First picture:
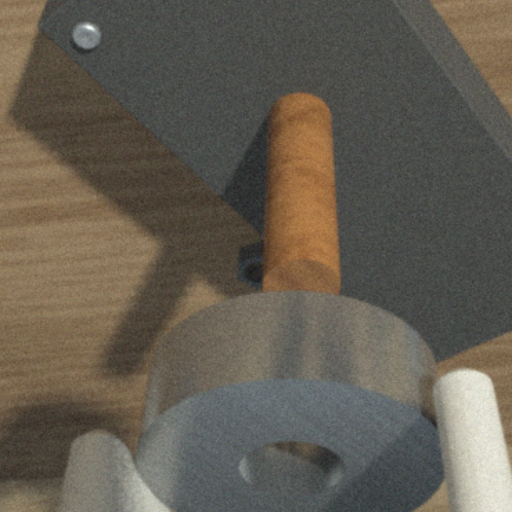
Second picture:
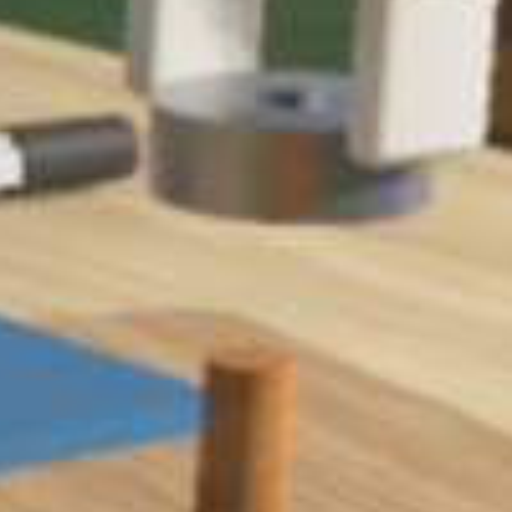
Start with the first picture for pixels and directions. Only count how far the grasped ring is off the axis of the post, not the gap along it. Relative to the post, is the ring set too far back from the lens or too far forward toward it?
Too far forward toward the lens, 4.3 mm.

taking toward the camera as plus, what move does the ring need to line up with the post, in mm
-4.3 mm

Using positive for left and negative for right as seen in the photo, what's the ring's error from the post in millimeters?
+1.2 mm

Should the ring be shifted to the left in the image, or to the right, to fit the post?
It should be shifted to the right.

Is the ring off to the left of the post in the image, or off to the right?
It's off to the left.
